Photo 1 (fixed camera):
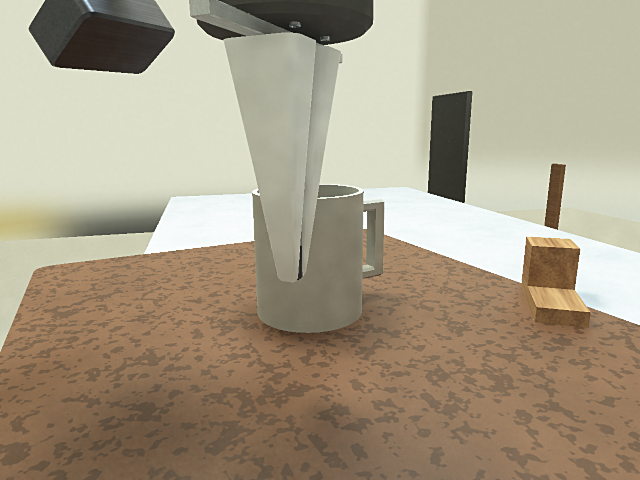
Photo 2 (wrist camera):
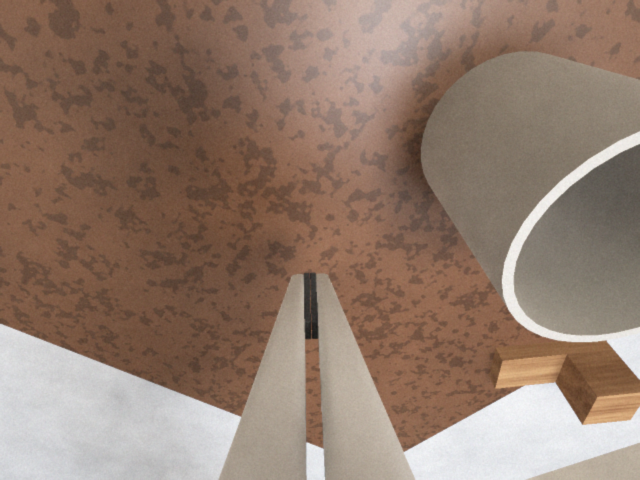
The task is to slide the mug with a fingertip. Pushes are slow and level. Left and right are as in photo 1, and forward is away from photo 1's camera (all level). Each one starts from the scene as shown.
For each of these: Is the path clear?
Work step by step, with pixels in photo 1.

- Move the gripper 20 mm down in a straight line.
Path of the gripper's tip: (292, 278) to (293, 311)
Height above the table: 64 mm to 44 mm
Nothing is in the way.
Answer: Yes

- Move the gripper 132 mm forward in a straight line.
Path of the gripper's tip: (292, 278) to (301, 226)
Height above the table: 64 mm to 64 mm
After 52 mm, a finger hits the mug at (295, 198).
Answer: No
